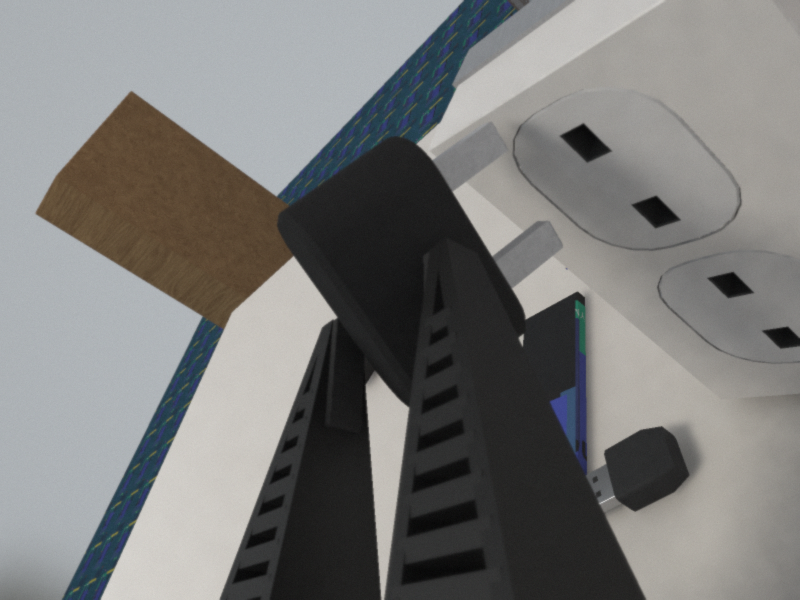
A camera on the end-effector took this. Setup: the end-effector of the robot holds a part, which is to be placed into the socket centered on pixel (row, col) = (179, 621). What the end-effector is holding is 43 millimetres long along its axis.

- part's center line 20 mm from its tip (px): x=446, y=245
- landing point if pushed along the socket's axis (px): x=536, y=153
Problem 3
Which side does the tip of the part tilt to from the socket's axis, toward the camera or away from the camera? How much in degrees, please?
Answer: 5° toward
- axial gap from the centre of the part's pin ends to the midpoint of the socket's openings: 9 mm
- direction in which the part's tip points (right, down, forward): [0.77, -0.60, 0.22]
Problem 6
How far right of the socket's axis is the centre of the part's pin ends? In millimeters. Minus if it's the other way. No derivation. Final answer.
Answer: -17
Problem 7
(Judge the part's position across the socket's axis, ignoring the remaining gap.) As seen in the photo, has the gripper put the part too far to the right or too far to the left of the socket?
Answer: It has put it too far to the left.
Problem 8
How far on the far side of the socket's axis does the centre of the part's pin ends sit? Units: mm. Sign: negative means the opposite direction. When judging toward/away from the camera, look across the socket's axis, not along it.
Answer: 0
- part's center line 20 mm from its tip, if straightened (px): x=493, y=268
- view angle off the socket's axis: 48°
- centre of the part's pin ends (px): x=524, y=185
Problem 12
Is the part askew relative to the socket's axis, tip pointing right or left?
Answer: right
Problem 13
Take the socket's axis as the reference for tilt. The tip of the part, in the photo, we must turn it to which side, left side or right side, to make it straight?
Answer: left
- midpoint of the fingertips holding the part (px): x=392, y=293
